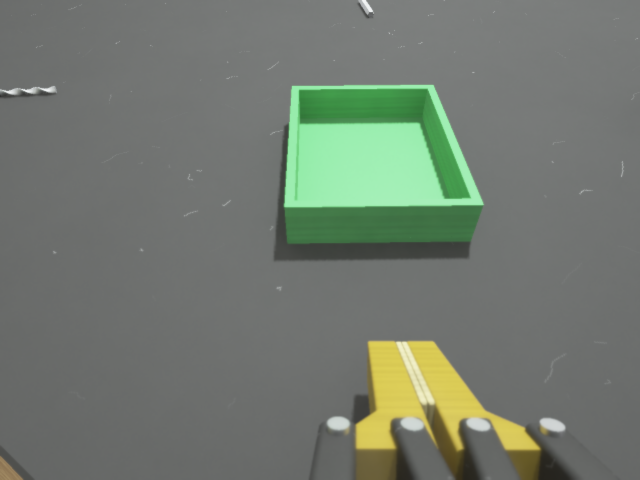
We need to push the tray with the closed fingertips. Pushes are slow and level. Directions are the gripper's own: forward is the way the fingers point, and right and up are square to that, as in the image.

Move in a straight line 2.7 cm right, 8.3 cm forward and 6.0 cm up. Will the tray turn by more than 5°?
Yes.

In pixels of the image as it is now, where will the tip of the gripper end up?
(430, 168)

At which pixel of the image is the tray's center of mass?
(369, 159)

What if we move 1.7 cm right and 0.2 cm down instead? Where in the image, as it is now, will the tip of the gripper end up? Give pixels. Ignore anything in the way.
(453, 368)
